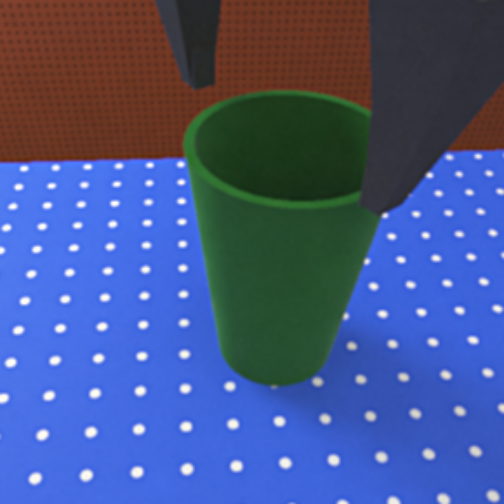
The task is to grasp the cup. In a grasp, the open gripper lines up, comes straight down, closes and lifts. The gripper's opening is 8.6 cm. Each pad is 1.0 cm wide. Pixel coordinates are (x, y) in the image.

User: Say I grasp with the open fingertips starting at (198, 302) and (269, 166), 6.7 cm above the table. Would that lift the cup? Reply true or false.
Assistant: true
